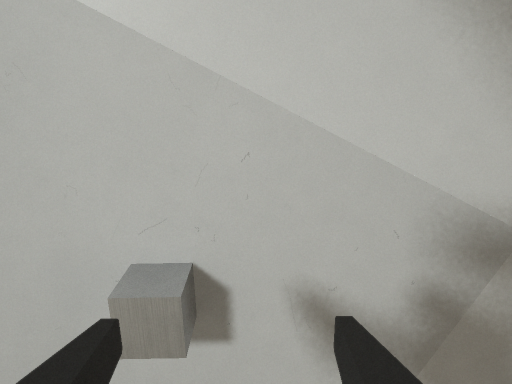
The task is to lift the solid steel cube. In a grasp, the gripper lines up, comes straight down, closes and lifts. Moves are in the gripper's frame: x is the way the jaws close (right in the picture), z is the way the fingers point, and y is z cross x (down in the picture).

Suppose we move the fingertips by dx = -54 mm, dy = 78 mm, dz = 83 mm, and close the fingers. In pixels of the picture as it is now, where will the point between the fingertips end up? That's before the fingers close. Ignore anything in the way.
[151, 355]

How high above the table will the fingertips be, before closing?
36 mm

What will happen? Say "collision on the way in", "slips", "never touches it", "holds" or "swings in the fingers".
holds
